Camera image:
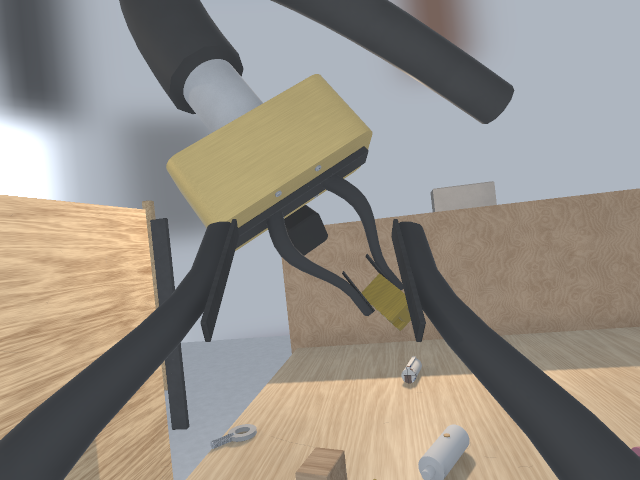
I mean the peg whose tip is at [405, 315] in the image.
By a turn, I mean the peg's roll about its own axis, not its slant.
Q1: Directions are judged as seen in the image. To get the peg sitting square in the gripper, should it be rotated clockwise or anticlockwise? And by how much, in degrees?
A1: clockwise, 16°
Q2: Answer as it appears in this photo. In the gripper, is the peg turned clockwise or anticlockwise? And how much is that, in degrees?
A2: anticlockwise, 16°
